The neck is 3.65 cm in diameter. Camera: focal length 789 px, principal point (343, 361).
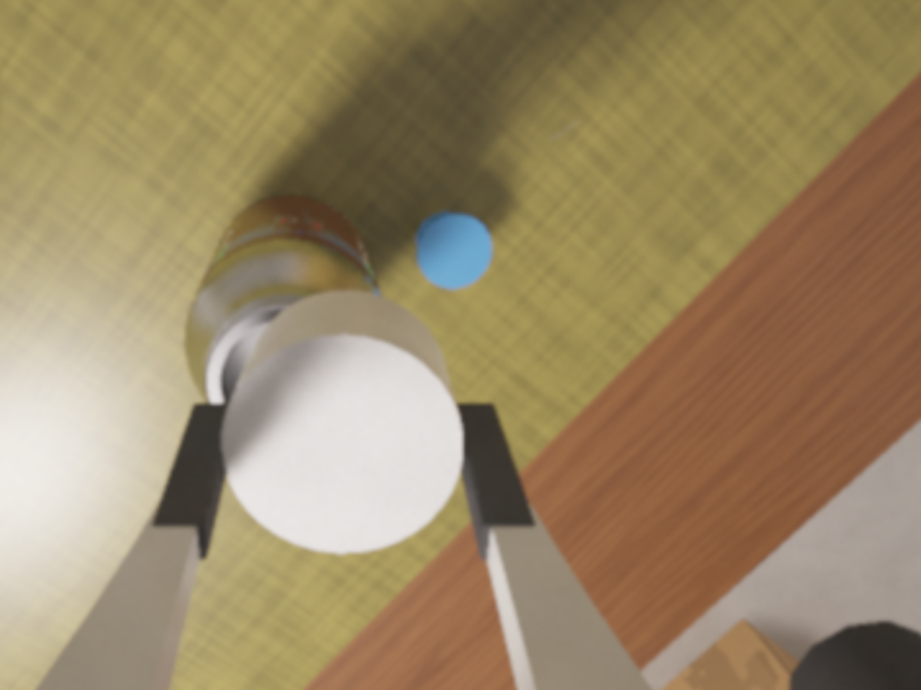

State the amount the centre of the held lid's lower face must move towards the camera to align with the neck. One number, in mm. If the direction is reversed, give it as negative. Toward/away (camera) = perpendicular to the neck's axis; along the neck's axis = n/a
-2
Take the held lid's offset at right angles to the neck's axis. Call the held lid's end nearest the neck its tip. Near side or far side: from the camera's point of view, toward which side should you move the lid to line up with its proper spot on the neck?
Far side
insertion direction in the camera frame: [-0.05, -0.35, 0.94]
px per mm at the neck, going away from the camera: 4.2
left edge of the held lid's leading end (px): (246, 389)
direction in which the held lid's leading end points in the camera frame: [0.04, -0.35, 0.94]
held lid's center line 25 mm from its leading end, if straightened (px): (354, 439)
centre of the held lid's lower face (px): (346, 387)
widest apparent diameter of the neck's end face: 157 px
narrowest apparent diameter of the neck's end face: 145 px
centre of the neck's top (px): (287, 384)
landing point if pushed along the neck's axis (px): (344, 373)
